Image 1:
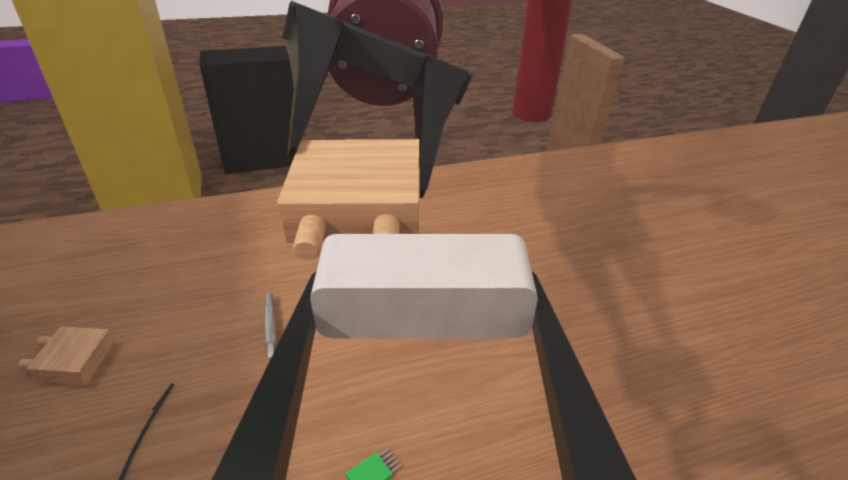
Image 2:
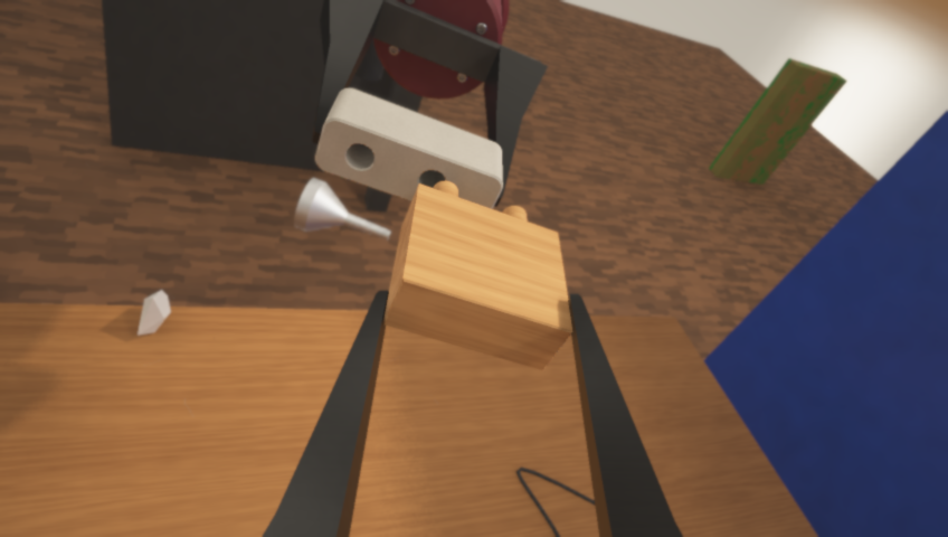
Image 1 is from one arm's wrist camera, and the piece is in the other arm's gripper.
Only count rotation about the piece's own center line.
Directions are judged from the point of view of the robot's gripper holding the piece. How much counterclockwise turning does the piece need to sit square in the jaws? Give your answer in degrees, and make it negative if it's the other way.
22
